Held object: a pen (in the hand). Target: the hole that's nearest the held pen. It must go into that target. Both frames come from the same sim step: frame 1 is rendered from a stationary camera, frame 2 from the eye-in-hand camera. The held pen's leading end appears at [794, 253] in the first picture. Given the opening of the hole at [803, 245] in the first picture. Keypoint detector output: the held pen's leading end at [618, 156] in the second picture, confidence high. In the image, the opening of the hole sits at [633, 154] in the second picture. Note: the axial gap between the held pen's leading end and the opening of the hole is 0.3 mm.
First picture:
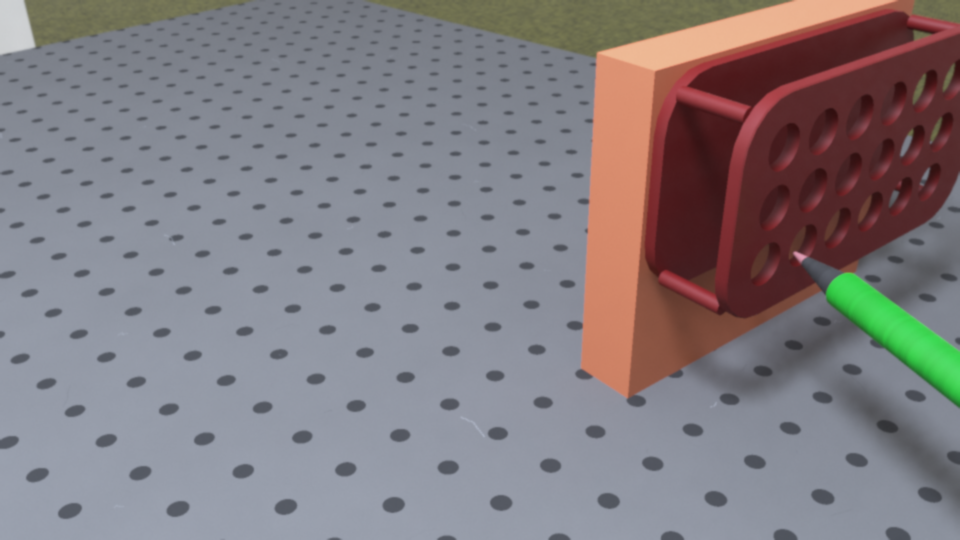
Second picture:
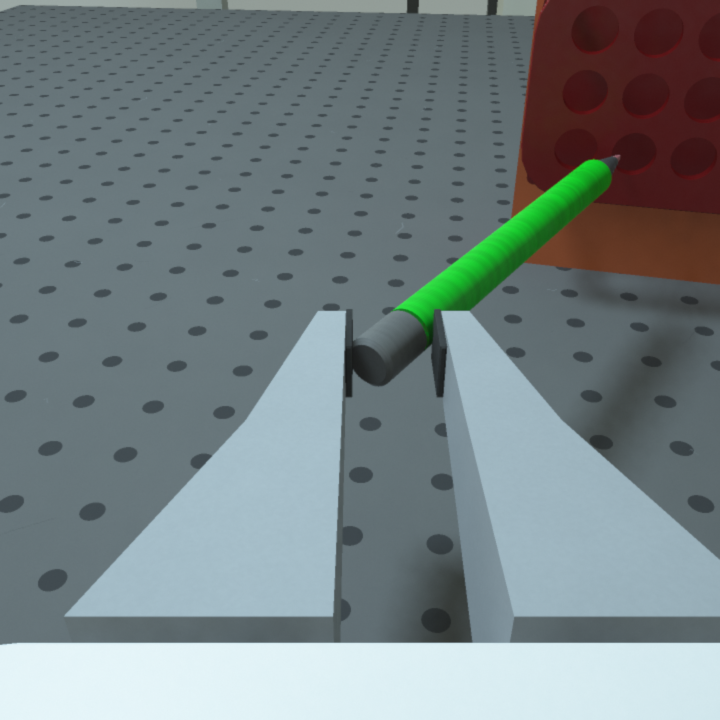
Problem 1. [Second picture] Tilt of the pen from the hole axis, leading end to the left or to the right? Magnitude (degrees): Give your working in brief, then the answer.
Leading end at [618, 156]
50 mm back along its center line: [557, 207]
If it were straight, that would be at [623, 217]
The difference has a component of 65.3 px to the left
At about 3.91 px/mm, that's 65.3 / 3.91 = 16.7 mm
Its back end leans asin(16.7 / 50) = 20° that way, so its leading end points to the right
Answer: 20° right
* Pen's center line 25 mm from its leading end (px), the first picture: [849, 295]
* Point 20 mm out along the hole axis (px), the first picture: [864, 271]
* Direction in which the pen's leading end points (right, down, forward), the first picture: [-0.31, -0.47, 0.83]
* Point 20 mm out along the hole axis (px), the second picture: [636, 176]
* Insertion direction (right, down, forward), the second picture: [0.25, -0.54, 0.80]
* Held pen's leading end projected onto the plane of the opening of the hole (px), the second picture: [618, 156]
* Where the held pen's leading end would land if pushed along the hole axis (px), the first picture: [793, 252]
